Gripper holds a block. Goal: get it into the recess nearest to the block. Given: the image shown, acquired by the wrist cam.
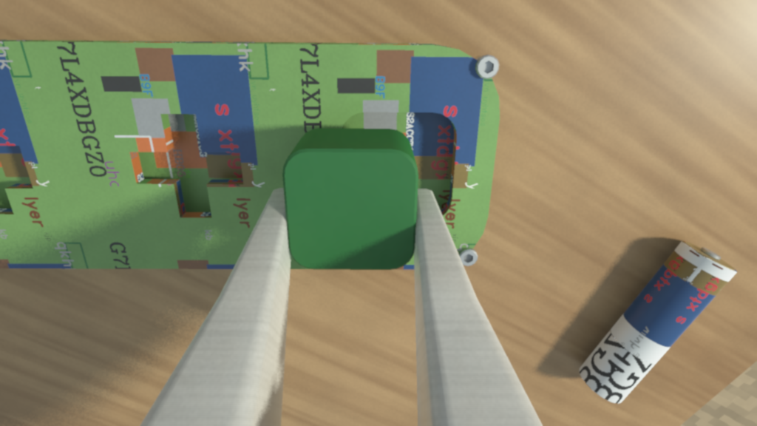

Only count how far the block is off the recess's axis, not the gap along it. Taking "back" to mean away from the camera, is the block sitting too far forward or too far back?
too far back
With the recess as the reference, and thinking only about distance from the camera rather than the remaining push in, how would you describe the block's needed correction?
Closer to the camera
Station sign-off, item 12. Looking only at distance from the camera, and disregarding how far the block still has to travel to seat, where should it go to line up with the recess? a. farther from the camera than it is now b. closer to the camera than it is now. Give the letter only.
b
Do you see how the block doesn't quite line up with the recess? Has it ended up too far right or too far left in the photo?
It's ended up too far left.
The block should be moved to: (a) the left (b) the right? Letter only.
b
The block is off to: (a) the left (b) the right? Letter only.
a
